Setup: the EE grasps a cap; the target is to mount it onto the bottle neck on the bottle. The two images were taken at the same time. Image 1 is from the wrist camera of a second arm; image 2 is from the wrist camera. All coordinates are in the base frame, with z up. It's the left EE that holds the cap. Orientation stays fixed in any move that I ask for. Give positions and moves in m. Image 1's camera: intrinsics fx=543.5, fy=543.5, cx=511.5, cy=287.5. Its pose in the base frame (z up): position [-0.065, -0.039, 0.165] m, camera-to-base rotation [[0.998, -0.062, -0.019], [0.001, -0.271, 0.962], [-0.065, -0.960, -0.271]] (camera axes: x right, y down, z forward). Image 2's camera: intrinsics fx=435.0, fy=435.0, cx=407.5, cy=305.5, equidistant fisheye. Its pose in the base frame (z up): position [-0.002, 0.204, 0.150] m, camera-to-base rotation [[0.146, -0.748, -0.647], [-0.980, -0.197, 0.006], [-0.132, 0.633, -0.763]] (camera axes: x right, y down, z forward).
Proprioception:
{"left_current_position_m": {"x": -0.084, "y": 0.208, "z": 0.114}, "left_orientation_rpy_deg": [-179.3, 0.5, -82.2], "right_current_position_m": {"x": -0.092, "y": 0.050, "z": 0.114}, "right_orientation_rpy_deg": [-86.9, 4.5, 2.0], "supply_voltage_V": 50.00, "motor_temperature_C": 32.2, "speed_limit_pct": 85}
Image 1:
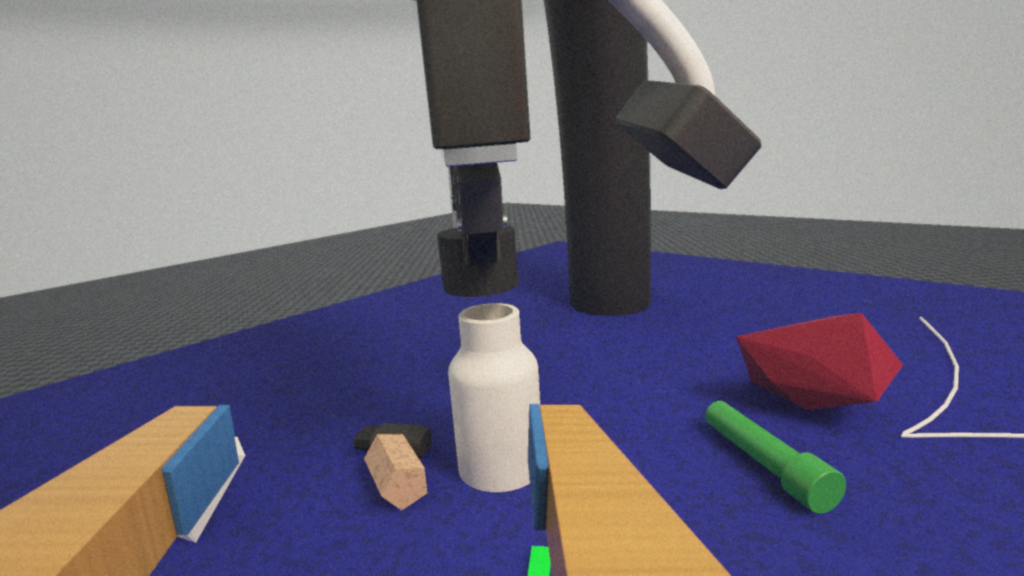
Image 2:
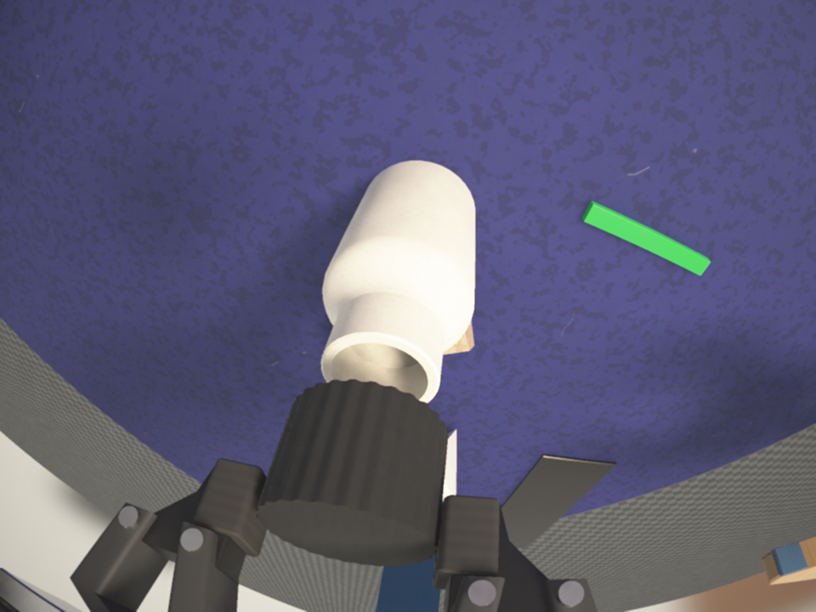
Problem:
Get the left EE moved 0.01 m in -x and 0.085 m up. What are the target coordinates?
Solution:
{"x": -0.094, "y": 0.208, "z": 0.199}
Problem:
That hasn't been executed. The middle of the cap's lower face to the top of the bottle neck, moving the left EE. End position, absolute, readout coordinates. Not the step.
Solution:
{"x": -0.081, "y": 0.208, "z": 0.101}
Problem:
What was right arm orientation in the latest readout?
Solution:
[-86.9, 4.5, 2.0]
